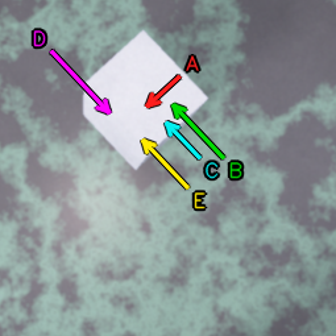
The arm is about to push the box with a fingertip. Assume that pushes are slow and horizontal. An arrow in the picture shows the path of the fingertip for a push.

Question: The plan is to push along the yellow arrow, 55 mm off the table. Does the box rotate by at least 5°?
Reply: Yes
